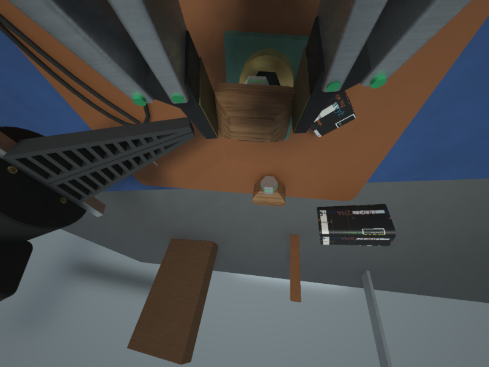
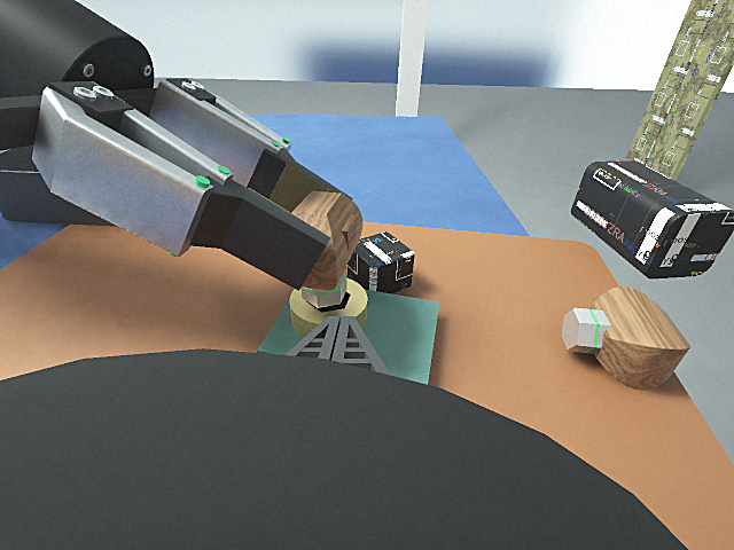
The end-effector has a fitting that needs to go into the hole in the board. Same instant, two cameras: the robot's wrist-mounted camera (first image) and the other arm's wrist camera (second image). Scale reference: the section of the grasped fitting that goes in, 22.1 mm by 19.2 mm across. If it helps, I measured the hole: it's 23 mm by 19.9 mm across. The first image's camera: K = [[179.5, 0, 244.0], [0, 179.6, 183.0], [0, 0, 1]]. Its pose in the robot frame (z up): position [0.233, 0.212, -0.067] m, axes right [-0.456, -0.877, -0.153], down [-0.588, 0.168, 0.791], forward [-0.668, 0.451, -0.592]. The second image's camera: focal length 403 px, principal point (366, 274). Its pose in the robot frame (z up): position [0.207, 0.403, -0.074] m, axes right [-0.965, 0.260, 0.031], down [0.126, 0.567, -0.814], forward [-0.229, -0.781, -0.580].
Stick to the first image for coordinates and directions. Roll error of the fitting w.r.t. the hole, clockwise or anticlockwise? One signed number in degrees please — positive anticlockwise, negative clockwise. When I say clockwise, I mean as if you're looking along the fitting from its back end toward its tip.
0.8

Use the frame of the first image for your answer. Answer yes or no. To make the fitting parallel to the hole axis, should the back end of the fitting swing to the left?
Yes

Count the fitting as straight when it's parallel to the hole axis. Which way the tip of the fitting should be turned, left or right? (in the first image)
It should be turned to the right.

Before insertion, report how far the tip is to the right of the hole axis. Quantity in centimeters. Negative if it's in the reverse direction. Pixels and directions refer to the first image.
-0.6

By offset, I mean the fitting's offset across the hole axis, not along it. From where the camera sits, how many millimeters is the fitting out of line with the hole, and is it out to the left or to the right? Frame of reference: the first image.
6 mm, to the left
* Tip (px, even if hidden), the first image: (256, 90)
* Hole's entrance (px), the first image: (265, 86)
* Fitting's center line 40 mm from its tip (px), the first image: (252, 121)
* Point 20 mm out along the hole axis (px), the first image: (263, 100)
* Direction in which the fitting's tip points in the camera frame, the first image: [0.11, -0.77, 0.63]
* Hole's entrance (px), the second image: (328, 298)
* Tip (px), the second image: (324, 295)
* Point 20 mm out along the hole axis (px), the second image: (327, 265)
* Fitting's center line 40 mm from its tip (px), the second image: (320, 219)
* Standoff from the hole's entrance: 0.6 cm
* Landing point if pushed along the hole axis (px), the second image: (325, 305)
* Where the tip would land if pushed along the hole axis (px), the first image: (257, 86)
